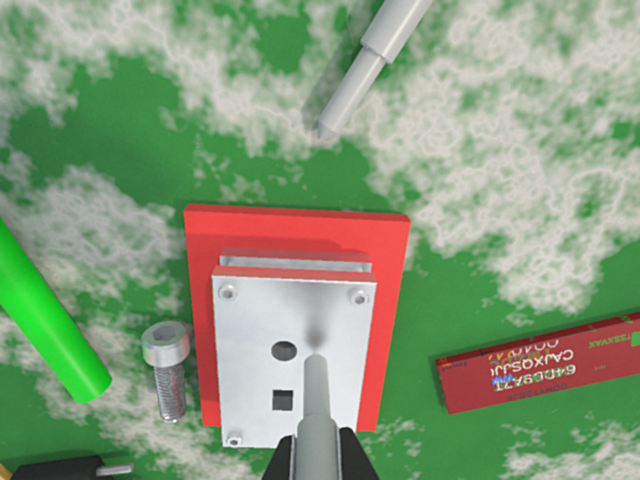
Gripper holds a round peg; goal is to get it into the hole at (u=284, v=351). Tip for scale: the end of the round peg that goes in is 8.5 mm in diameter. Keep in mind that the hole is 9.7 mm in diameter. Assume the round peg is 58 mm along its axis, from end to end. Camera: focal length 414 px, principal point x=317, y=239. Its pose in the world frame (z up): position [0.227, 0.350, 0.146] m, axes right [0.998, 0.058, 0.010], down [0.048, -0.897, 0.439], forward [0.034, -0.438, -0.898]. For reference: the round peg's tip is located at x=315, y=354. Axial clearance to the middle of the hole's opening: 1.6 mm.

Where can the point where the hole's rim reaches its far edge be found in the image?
x=283, y=361
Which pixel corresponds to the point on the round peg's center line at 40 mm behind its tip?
x=317, y=454
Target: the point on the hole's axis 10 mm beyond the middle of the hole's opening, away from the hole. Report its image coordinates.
x=282, y=371
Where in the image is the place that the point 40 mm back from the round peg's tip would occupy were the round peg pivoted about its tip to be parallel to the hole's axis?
x=316, y=454
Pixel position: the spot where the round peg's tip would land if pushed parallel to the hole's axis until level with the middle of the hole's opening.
x=315, y=351
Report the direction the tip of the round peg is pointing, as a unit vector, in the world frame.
[-0.01, 0.00, -1.00]
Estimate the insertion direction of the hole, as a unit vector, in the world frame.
[0.00, 0.00, -1.00]
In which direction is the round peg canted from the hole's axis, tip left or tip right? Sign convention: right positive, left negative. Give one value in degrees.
-1
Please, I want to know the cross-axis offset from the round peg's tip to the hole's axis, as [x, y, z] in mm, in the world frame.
[-11.4, -0.6, 0.0]
